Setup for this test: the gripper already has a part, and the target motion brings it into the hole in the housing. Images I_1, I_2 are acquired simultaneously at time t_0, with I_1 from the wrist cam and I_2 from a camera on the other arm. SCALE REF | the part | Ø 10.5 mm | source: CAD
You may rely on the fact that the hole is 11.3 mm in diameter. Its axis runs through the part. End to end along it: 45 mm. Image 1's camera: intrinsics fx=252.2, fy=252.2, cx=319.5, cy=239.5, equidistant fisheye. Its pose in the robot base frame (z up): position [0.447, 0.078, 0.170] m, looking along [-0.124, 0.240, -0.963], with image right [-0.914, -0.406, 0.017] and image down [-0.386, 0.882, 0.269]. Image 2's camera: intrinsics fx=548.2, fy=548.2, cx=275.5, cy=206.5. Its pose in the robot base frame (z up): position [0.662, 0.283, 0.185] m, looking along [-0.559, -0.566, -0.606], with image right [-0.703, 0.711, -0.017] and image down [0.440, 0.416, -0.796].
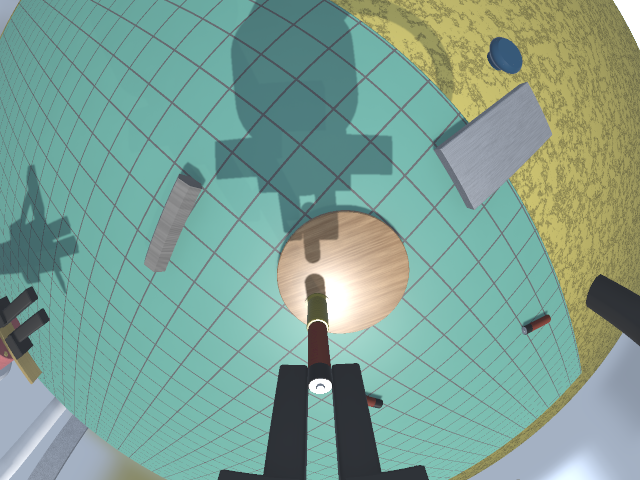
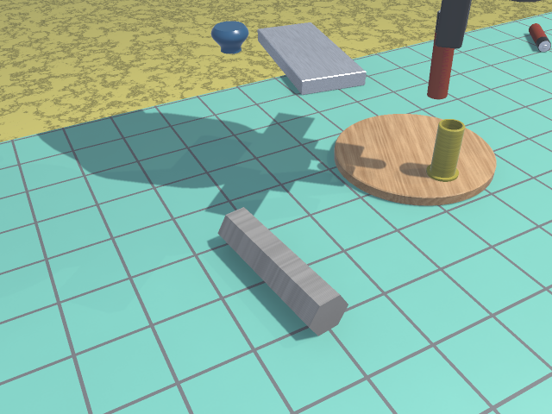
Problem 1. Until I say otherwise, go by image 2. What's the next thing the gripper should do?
Move the part 10 mm right. Then slide it straight in.
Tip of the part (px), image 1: (317, 329)
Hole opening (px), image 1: (317, 328)
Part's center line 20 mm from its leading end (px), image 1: (318, 351)
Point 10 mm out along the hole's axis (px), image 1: (317, 337)
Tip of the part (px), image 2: (437, 95)
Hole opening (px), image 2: (451, 124)
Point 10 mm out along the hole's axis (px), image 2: (455, 108)
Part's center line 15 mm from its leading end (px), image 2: (440, 68)
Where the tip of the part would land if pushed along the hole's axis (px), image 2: (432, 121)
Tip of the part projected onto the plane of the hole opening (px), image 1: (317, 314)
